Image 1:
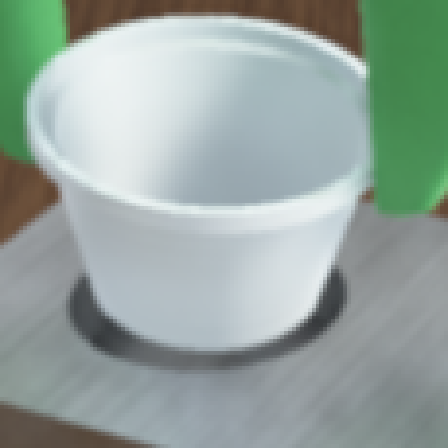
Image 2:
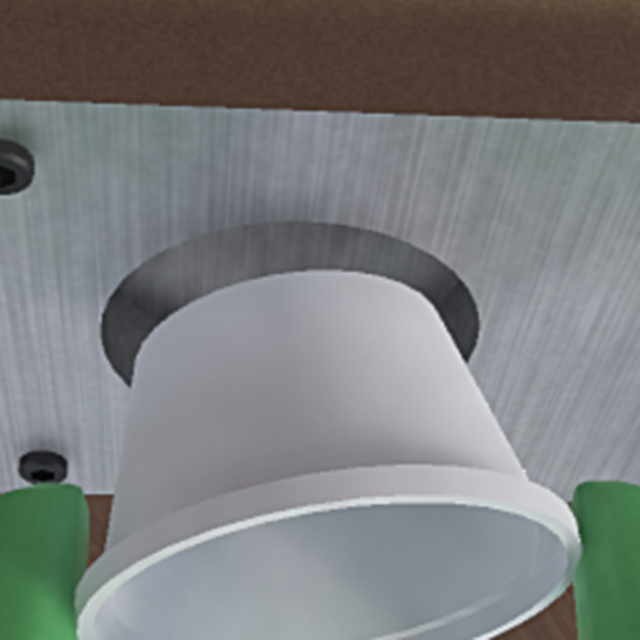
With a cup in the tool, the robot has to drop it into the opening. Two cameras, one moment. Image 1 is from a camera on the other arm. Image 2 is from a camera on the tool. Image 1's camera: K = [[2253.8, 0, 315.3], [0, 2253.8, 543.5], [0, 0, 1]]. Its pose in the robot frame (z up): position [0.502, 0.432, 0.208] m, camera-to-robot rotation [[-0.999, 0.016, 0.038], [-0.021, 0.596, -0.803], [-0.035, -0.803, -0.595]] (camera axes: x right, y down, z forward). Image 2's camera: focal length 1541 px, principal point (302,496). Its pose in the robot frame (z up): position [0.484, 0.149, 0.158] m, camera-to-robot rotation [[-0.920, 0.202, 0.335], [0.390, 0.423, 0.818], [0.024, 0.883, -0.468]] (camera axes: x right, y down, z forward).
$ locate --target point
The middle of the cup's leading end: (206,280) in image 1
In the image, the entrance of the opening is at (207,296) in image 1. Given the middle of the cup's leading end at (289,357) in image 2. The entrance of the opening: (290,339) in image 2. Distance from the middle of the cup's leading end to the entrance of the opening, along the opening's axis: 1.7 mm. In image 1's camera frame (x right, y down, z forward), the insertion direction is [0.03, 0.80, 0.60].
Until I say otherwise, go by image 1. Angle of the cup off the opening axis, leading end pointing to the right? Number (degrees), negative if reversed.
-5
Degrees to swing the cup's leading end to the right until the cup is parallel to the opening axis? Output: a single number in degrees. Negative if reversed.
+5
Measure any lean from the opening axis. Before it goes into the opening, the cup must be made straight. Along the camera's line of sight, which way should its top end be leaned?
Away from the camera
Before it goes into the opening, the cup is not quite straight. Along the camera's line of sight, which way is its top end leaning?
Toward the camera
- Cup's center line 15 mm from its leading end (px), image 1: (210,152)
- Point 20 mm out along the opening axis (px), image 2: (296,584)
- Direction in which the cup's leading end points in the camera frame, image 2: [-0.15, -0.90, 0.41]
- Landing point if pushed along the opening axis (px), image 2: (288,337)
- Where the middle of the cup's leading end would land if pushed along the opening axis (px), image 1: (207,295)
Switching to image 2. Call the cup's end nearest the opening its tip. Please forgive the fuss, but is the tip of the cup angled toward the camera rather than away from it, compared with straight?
Yes
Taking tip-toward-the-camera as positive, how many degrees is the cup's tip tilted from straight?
3 degrees
